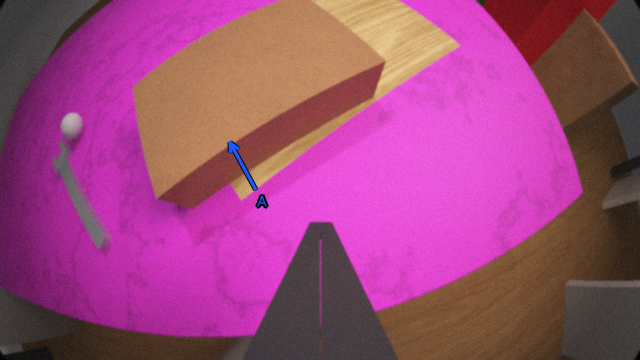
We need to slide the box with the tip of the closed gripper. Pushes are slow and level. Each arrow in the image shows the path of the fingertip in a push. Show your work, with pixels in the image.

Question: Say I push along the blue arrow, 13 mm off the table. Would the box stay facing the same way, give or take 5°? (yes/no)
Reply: Center of mass: (244, 82)
Path: (255, 188) to (230, 143)
Looking along the push, its line passes 40 mm left of the center of mass.
Pushing on the left turns it clockwise.
Answer: no
